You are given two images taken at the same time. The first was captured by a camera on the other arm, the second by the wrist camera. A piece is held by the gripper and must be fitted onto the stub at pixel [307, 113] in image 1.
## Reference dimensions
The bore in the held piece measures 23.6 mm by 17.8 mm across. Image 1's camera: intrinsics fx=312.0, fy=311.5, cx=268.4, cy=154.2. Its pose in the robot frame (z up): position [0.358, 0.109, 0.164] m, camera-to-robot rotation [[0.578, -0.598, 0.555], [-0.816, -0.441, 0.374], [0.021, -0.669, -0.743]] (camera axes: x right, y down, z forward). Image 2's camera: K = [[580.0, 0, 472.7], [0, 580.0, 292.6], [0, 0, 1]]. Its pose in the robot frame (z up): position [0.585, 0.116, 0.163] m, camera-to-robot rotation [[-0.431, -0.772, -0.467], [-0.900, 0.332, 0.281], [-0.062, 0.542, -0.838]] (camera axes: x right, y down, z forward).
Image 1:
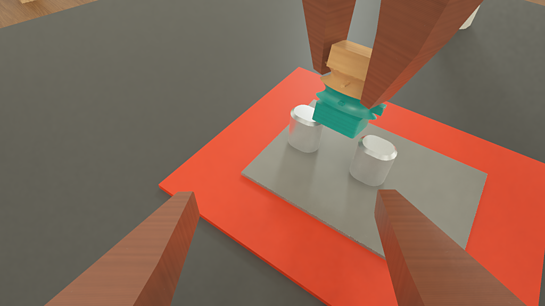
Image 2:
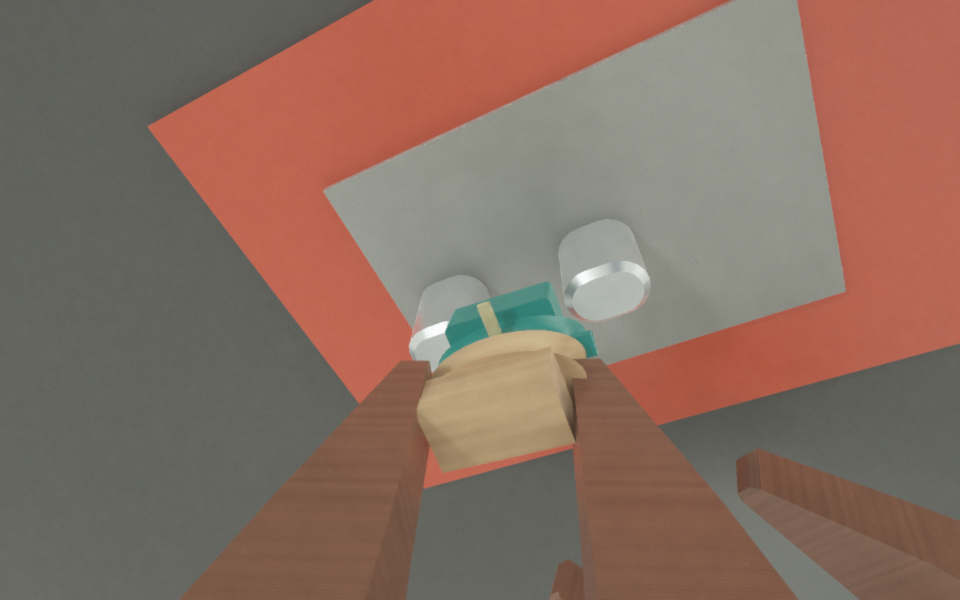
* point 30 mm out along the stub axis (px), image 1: [313, 72]
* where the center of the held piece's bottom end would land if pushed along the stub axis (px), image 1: [338, 125]
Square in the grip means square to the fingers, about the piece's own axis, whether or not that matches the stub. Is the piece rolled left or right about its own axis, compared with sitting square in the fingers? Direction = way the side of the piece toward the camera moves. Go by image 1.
right
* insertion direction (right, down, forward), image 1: [-0.02, 0.67, 0.74]
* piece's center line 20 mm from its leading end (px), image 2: [506, 367]
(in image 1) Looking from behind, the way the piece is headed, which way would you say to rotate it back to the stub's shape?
Counterclockwise.
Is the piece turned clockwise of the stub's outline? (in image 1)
Yes.
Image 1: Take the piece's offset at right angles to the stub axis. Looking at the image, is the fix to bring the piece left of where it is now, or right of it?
The fix is to bring it left.
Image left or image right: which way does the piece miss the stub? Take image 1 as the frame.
Image right
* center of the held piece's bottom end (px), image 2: [514, 331]
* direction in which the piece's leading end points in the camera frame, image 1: [-0.14, 0.79, 0.60]
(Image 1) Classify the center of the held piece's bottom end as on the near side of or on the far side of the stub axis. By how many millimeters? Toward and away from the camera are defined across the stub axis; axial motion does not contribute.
near side, 6.9 mm
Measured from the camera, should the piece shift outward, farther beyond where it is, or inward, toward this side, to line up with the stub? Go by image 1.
Outward
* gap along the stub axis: 2.6 mm
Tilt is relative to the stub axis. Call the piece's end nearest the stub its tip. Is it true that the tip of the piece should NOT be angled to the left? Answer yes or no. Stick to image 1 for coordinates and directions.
yes
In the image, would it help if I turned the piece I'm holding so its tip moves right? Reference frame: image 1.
Yes
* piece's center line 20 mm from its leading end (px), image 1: [349, 92]
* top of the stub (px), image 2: [446, 352]
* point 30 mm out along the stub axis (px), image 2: [434, 430]
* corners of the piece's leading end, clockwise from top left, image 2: [451, 310], [550, 279], [577, 353], [481, 379]
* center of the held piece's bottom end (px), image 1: [339, 122]
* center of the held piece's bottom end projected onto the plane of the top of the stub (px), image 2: [514, 325]
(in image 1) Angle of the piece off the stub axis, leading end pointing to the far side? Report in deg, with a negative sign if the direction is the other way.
-11.9
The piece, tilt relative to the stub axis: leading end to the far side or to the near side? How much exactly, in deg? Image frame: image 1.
near side, 11.9 degrees
